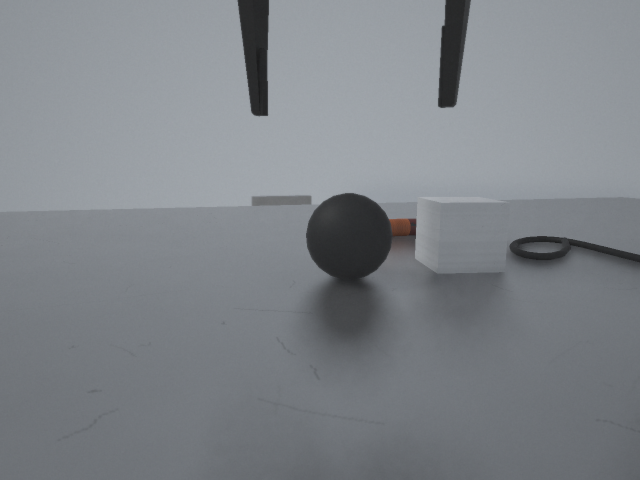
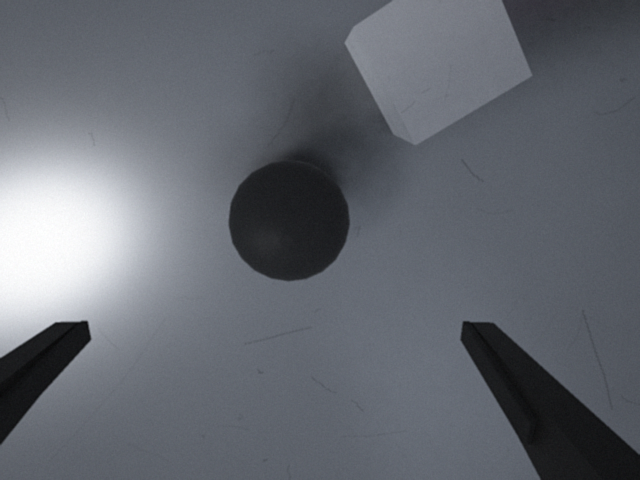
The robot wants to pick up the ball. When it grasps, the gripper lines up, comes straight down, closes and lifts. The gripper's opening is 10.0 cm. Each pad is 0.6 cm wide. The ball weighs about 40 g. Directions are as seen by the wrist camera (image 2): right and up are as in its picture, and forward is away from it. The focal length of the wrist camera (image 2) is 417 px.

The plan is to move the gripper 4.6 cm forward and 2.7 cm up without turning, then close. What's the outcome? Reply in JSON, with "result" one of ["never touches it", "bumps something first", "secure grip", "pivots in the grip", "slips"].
{"result": "slips"}
